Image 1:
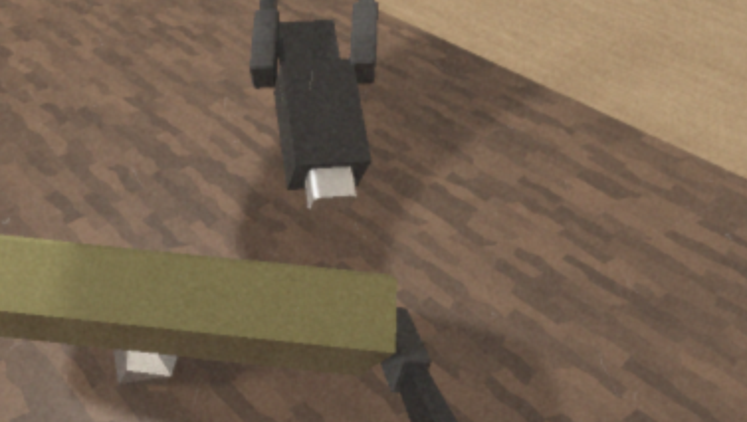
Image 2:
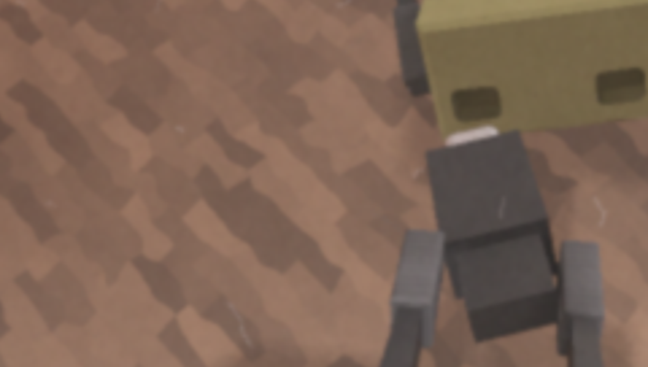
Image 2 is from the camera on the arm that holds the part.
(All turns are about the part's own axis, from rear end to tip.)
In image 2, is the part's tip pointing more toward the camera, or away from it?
Away
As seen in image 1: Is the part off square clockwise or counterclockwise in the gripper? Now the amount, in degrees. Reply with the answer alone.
Clockwise, 14°
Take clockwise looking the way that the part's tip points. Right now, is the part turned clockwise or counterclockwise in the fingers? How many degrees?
Counterclockwise, 14°
